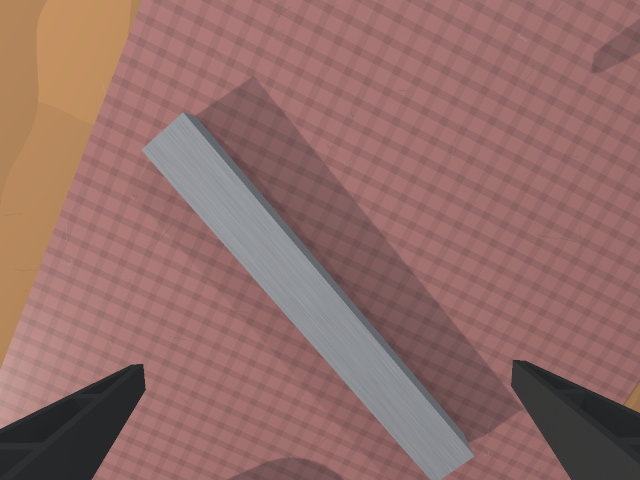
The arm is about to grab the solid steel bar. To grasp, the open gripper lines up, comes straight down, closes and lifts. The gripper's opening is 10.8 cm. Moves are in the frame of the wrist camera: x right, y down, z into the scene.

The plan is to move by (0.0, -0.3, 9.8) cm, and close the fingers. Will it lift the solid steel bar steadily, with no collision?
No.

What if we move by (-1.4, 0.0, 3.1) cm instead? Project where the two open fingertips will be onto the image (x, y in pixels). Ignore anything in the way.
(140, 351) and (438, 347)
